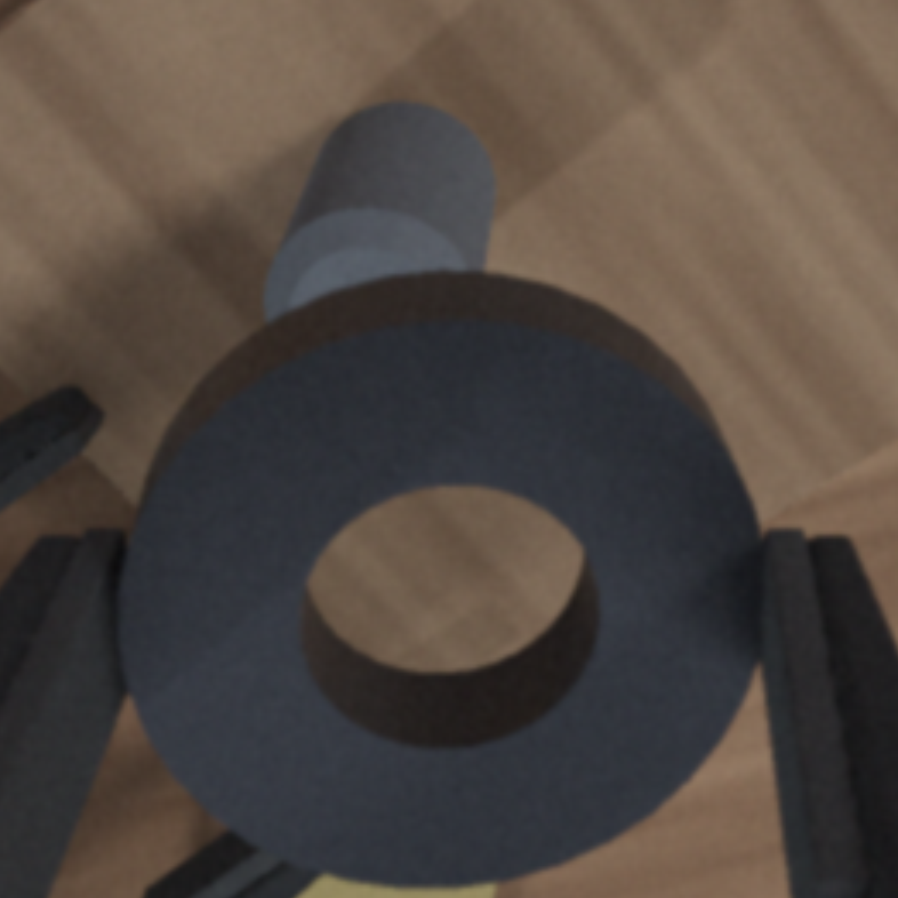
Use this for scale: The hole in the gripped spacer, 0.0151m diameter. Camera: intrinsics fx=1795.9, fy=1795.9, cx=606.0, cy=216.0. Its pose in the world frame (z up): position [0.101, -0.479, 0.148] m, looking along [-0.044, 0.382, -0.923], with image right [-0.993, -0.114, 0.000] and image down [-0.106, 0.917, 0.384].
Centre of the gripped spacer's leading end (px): (444, 551)
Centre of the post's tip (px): (367, 319)
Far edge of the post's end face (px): (353, 387)
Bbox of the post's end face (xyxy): [289, 247, 445, 389]
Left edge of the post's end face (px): (290, 303)
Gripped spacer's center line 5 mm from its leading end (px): (449, 599)
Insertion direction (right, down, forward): [0.00, -0.38, 0.92]
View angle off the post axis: 27°
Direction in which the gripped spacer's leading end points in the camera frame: [-0.13, -0.32, 0.94]
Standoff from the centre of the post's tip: 25.9 mm
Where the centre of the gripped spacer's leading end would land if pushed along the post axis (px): (476, 336)
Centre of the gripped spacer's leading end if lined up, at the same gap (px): (308, 531)

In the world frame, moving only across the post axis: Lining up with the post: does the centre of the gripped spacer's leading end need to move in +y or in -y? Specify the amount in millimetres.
-y, 0.4 mm

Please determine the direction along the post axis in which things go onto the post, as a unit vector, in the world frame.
[0.00, 0.00, -1.00]

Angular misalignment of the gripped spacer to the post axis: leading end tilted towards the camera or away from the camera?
Away

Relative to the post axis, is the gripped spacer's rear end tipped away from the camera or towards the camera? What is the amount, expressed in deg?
Towards, 5°

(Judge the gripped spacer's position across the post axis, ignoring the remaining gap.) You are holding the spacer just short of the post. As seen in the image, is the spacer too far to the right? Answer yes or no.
Yes

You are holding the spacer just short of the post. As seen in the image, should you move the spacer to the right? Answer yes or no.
No

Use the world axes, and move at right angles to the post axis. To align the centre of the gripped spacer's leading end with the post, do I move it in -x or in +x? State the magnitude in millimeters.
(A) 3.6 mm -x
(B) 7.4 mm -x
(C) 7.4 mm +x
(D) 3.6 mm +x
C

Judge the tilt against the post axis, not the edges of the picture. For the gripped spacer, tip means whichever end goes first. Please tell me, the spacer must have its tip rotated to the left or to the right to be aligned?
To the right.

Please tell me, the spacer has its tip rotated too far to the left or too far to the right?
Too far to the left.
